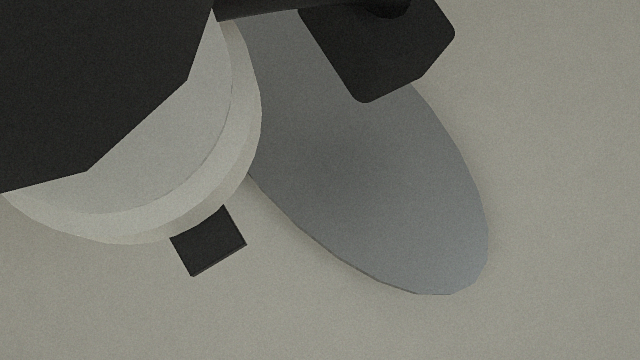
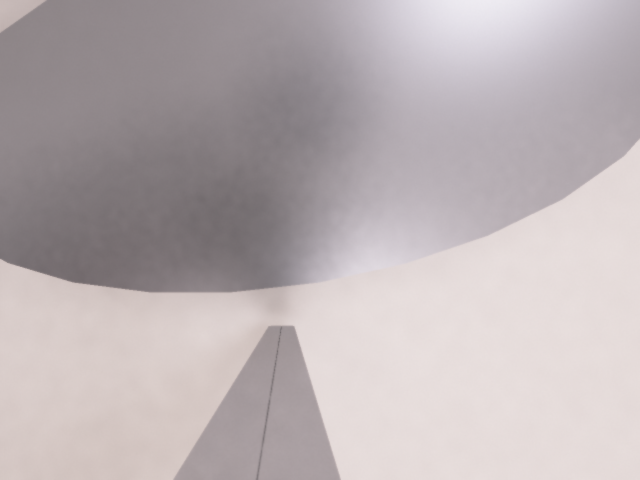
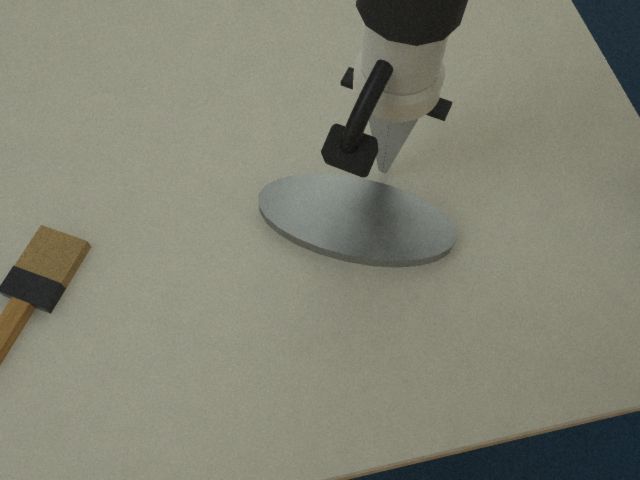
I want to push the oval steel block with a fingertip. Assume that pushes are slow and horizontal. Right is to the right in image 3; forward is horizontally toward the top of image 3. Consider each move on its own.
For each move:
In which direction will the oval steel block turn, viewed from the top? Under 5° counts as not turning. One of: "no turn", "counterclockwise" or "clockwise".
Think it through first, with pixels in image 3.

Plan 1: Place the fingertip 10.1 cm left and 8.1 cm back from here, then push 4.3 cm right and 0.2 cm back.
Center of mass: [355, 219]
Path: [278, 244] to [324, 245]
Looking along the push, its line passes 2.9 cm right of the center of mass.
The fingertip meets that side 60° from head-on, so it slides along it, and the force ends up near the center of mass.
Answer: no turn

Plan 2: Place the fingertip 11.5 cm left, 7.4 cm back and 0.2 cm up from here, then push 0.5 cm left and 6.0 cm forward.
Center of mass: [355, 219]
Path: [263, 236] to [261, 181]
Looking along the push, its line passes 8.7 cm left of the center of mass.
Pushing on the left turns it clockwise.
Answer: clockwise

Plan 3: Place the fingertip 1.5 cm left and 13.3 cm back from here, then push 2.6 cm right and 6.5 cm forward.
Center of mass: [355, 219]
Path: [373, 297] to [398, 232]
Looking along the push, its line passes 4.2 cm right of the center of mass.
Pushing on the right turns it counterclockwise.
Answer: counterclockwise

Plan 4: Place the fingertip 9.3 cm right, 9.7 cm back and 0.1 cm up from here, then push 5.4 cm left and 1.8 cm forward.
Center of mass: [355, 219]
Path: [492, 258] to [430, 240]
The line of the push goes through the center of mass.
That leaves almost no lever to turn it.
Answer: no turn

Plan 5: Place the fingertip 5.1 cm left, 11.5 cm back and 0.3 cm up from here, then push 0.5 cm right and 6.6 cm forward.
Center of mass: [355, 219]
Path: [333, 276] to [337, 212]
Looking along the push, its line passes 1.8 cm left of the center of mass.
Pushing on the left turns it clockwise.
Answer: clockwise

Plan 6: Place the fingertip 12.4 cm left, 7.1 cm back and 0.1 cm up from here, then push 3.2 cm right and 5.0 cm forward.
Center of mass: [355, 219]
Path: [254, 234] to [290, 188]
Looking along the push, its line passes 7.1 cm left of the center of mass.
Pushing on the left turns it clockwise.
Answer: clockwise

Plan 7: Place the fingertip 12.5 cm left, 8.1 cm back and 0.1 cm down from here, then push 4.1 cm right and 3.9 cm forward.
Center of mass: [355, 219]
Path: [252, 244] to [298, 207]
Looking along the push, its line passes 4.7 cm left of the center of mass.
Pushing on the left turns it clockwise.
Answer: clockwise

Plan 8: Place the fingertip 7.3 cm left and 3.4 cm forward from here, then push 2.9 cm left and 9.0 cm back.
Center of mass: [355, 219]
Path: [309, 142] to [278, 220]
Looking along the push, its line passes 6.9 cm right of the center of mass.
Pushing on the right turns it counterclockwise.
Answer: counterclockwise
